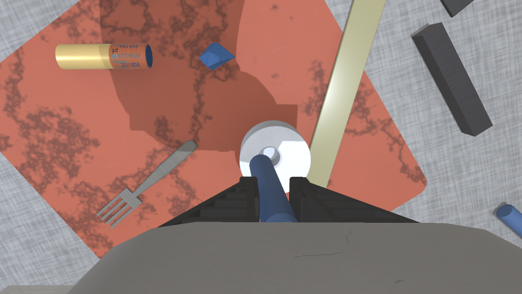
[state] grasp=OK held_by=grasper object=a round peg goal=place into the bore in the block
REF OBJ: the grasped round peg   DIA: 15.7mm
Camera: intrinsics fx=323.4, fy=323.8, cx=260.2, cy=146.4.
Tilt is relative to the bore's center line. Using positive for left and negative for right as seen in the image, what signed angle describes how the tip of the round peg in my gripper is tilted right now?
3°
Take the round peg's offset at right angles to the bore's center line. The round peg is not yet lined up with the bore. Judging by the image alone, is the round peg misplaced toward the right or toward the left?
Toward the left
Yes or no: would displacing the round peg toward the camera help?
No
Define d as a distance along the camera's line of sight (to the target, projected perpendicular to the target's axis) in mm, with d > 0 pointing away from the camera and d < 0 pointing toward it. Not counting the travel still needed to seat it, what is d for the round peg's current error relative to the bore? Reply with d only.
-4
